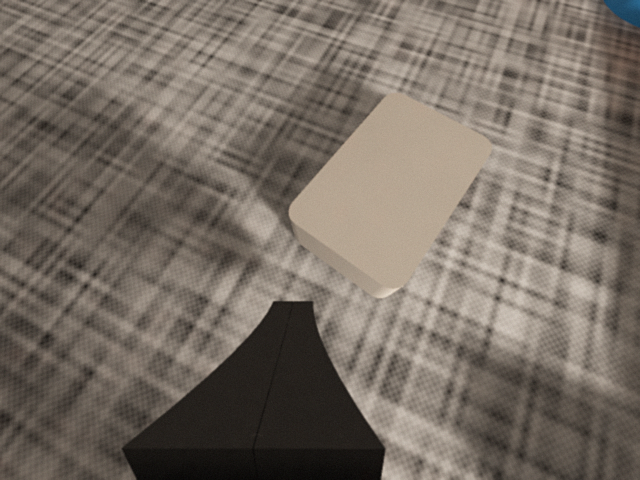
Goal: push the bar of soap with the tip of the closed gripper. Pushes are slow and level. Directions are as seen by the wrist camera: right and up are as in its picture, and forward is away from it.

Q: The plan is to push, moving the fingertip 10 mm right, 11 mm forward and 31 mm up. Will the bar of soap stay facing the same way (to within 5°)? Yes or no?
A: No
